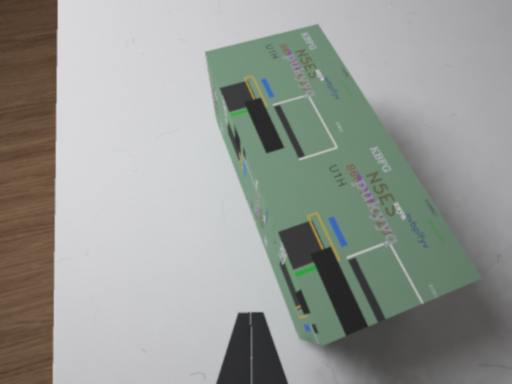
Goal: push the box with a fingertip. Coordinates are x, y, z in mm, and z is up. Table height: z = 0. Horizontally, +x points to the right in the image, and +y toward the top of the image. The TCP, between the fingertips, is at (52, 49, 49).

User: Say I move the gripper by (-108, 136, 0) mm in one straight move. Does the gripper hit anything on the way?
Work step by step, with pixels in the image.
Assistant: Path of the gripper's tip: (250, 324) to (71, 76)
Height above the table: 49 mm to 49 mm
Nothing is in the way.
Answer: No.

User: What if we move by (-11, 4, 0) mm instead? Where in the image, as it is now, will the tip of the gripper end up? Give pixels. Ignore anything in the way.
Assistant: (224, 313)

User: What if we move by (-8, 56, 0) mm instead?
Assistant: (235, 200)
